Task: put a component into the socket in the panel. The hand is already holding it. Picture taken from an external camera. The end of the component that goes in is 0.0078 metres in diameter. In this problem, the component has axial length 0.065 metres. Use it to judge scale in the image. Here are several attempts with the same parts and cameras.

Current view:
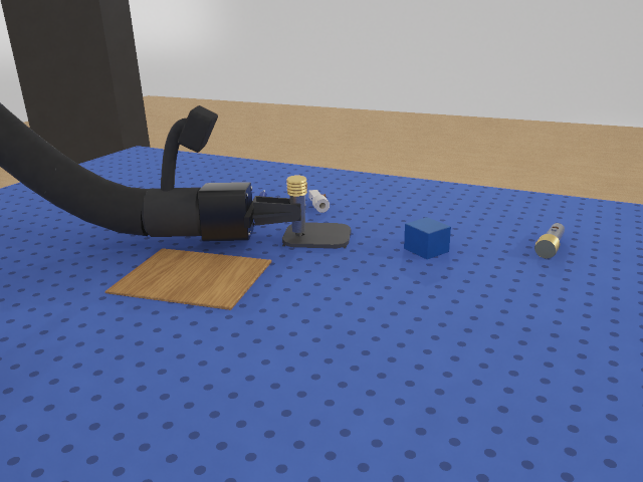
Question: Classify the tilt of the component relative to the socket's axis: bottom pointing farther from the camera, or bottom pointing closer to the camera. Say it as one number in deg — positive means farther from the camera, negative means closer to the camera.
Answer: 3

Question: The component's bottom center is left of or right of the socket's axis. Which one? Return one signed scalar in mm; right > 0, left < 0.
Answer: -2

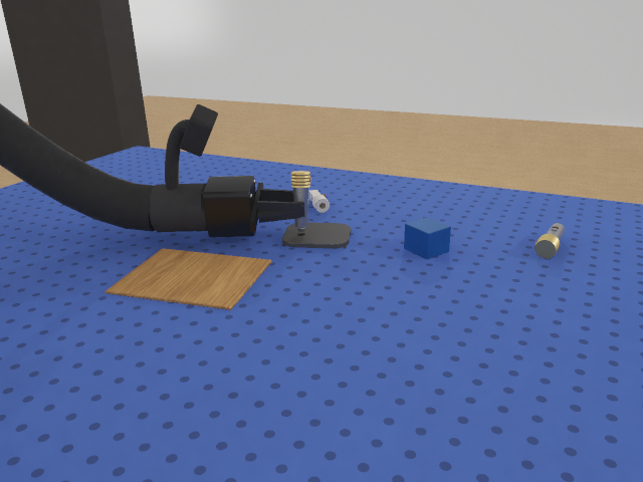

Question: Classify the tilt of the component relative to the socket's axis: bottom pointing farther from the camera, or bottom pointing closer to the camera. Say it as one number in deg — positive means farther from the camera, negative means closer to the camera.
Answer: -10

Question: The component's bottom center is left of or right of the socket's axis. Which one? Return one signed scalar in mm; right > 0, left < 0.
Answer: 1

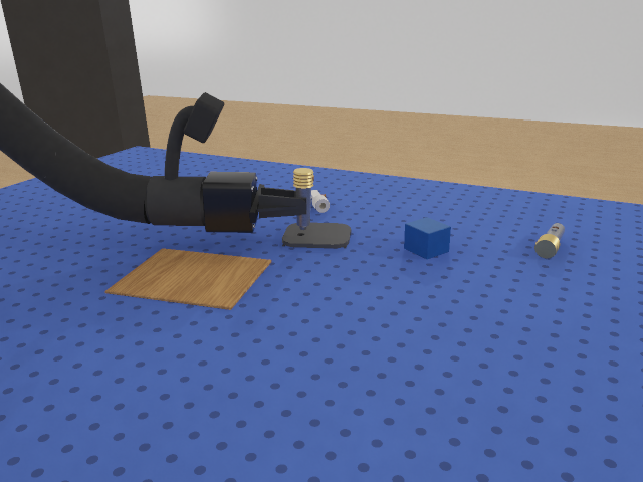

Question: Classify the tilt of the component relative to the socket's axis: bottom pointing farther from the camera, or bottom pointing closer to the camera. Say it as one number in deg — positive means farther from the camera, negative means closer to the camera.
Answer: 0

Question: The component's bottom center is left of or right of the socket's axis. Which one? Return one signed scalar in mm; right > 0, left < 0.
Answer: 3

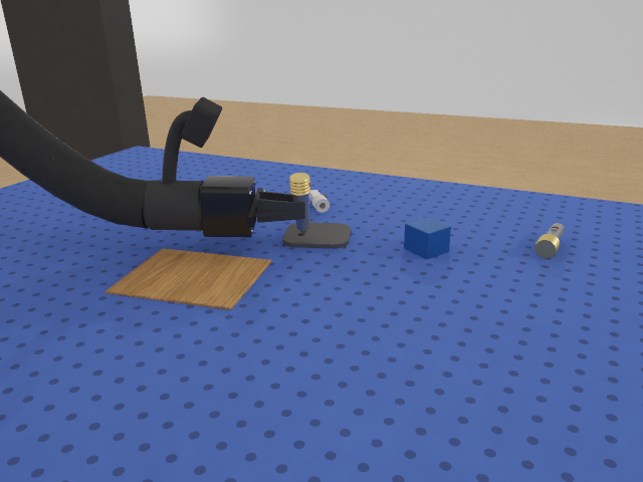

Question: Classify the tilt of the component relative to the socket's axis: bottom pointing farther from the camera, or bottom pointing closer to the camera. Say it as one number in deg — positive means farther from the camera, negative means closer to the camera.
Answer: 9

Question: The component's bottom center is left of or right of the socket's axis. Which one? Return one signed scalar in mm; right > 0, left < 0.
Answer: 3

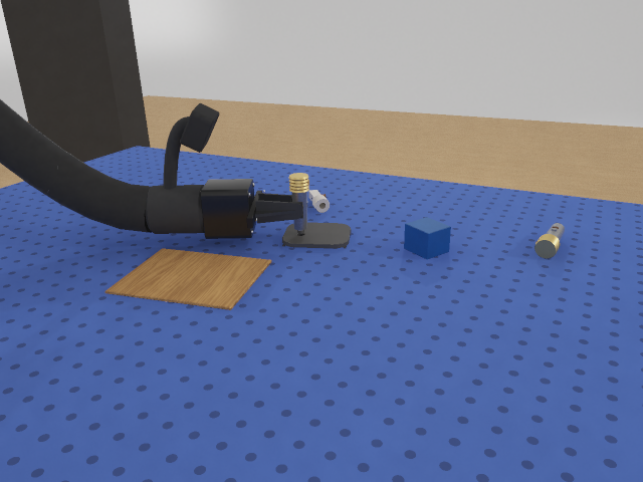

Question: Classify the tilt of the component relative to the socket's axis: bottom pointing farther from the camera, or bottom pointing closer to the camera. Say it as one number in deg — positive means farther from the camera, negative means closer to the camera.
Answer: 0

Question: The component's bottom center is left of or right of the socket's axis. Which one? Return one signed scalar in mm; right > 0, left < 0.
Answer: 0
